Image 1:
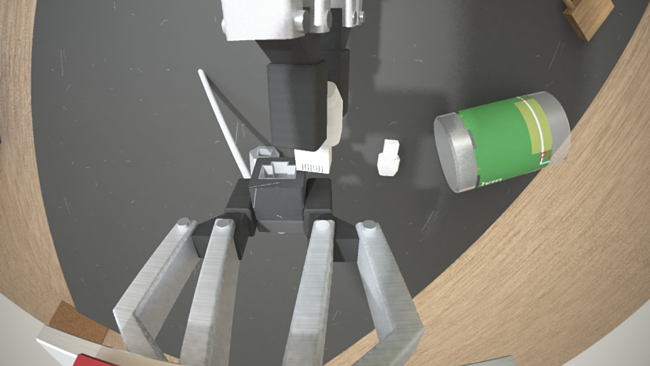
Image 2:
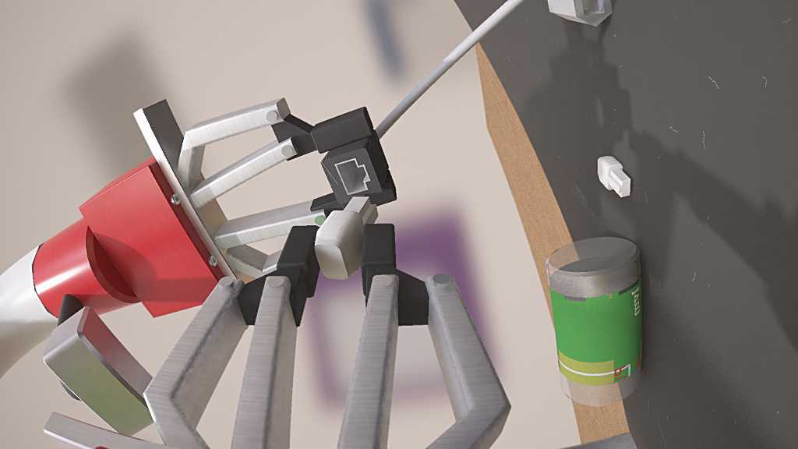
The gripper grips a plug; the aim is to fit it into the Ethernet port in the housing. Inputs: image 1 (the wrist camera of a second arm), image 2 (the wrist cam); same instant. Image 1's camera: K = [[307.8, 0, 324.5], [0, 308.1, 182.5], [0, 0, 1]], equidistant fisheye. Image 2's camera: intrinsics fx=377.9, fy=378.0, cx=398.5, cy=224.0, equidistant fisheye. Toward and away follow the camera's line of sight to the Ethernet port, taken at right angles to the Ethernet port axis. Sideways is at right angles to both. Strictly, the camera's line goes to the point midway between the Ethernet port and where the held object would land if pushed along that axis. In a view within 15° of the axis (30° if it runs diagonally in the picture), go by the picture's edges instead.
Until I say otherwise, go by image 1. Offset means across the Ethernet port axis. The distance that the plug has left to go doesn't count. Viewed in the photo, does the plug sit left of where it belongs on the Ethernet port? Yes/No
No
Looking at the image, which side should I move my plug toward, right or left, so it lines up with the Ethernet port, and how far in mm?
Left, 13.4 mm
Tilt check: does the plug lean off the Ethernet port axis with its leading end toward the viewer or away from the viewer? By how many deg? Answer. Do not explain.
10° away
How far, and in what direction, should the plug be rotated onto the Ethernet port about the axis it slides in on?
10 degrees counterclockwise
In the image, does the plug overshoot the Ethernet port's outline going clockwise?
Yes.
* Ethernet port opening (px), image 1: (278, 171)
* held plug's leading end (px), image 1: (314, 165)
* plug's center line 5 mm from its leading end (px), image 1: (313, 155)
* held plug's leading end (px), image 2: (364, 209)
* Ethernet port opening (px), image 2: (351, 177)
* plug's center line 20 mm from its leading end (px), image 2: (345, 239)
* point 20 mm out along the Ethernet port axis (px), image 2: (339, 202)
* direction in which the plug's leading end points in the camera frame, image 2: [0.26, -0.55, 0.79]
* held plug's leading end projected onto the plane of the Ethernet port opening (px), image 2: (365, 206)
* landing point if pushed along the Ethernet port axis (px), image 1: (314, 170)
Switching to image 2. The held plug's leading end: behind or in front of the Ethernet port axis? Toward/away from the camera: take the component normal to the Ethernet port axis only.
behind
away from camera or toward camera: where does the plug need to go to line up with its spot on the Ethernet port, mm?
toward camera, 9.8 mm
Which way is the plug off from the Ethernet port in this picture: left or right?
right
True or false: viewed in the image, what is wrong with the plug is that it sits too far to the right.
True
